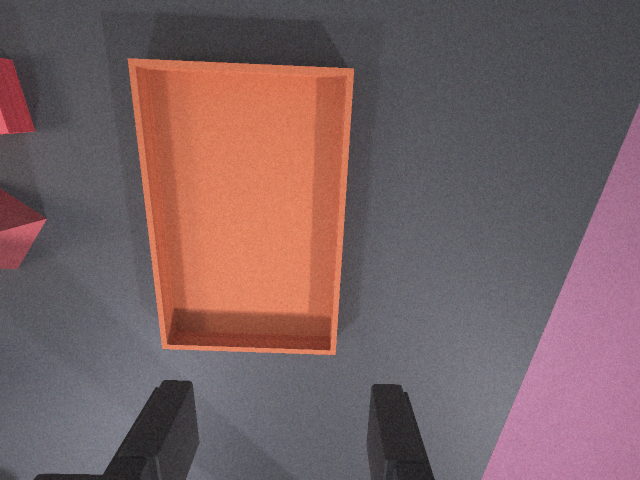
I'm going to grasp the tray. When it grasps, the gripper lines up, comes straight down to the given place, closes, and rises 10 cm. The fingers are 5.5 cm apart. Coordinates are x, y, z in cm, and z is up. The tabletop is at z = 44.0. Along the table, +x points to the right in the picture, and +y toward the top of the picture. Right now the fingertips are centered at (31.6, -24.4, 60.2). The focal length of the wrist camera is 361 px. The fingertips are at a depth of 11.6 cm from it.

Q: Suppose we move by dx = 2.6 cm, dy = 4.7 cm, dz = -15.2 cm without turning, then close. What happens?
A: It's held firmly, and lifts cleanly.

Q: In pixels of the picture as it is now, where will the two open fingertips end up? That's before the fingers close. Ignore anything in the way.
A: (300, 183) and (381, 185)

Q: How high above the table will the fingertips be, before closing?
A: 1.1 cm

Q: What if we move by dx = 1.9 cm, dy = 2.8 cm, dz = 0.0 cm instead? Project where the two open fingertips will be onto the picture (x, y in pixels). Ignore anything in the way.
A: (250, 337) and (436, 340)

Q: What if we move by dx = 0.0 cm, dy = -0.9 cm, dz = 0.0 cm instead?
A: (199, 435) and (367, 438)
